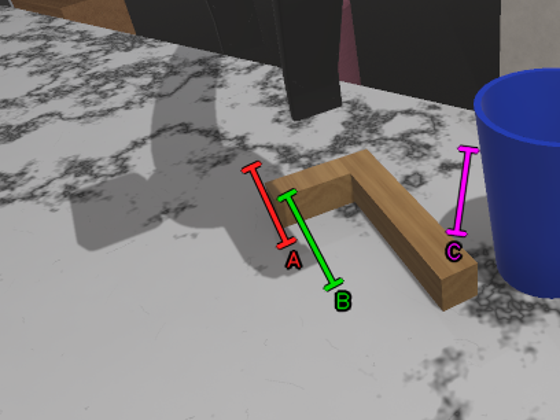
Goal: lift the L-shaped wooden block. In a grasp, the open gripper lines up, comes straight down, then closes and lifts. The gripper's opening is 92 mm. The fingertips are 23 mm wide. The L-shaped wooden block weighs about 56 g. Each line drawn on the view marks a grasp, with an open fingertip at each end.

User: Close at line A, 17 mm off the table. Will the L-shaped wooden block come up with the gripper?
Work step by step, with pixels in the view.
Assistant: Open fingertips: [251, 167] and [286, 243]
Way in: clear.
The fingers overlap it by 7 mm from their tips.
Width at the pads: 21 mm
Once gripped, the pads press on it head-on.
Weight: about 56 g
Center of mass: [373, 211], 64 mm horizontally from the middle of where it's gripped
The pads can hold that.
Answer: Yes
